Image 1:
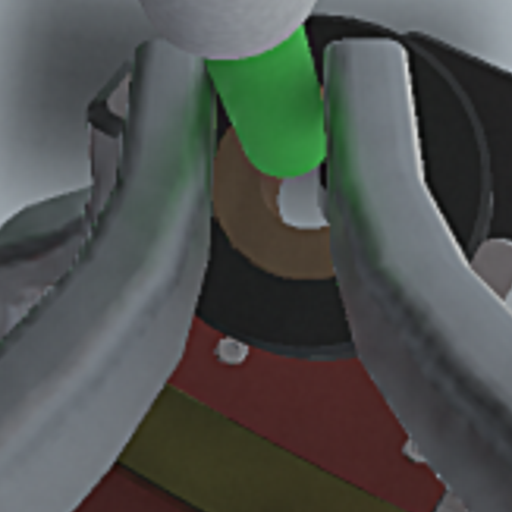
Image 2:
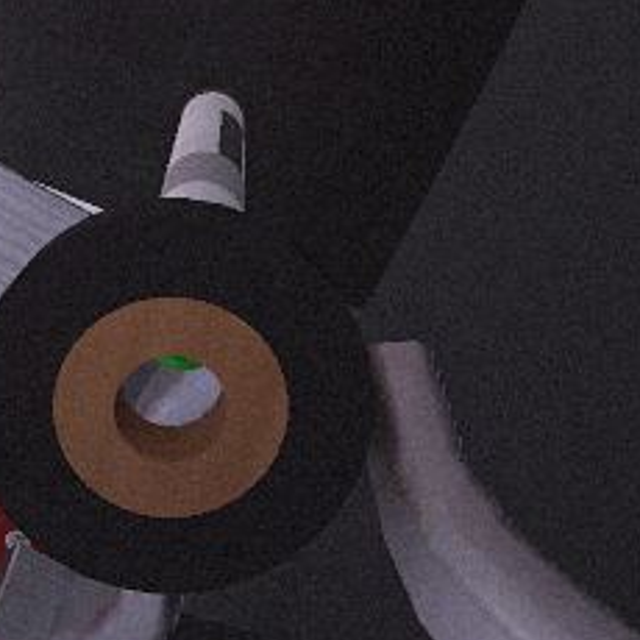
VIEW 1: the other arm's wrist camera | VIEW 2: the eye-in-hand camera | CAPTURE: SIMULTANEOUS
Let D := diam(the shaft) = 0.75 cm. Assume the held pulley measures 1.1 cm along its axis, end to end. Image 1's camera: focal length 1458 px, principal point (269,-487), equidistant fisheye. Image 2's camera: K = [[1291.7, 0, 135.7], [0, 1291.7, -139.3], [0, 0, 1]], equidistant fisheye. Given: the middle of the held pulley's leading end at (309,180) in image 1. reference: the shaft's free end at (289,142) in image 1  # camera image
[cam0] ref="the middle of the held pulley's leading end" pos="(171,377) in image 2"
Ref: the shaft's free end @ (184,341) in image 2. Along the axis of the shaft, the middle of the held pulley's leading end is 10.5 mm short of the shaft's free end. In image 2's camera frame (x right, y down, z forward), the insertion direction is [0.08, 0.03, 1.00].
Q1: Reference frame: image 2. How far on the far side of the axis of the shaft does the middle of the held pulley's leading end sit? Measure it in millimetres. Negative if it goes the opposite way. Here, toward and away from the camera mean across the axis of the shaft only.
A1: -0.1
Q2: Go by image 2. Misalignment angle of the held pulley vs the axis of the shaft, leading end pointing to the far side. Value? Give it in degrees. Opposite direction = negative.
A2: 7.8
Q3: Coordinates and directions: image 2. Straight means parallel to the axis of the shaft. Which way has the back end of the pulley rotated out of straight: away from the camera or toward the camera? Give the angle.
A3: Toward the camera, 7.8°
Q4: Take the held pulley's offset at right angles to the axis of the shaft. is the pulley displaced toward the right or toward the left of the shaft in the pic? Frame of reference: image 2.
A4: toward the left
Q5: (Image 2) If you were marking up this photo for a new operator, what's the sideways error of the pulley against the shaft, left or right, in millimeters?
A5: Left, 0.7 mm
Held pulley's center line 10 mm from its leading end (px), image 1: (322,197)
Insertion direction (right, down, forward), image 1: [-0.13, -0.69, -0.71]
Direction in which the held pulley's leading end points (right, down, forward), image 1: [-0.15, -0.58, -0.80]
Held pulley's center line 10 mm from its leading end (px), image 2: (170,405)
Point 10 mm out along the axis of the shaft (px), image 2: (179,377)
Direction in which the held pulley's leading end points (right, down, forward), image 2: [0.03, 0.16, 0.99]
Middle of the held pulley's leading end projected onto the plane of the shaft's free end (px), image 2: (177,339)
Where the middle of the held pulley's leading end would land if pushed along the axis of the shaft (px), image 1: (296,144)
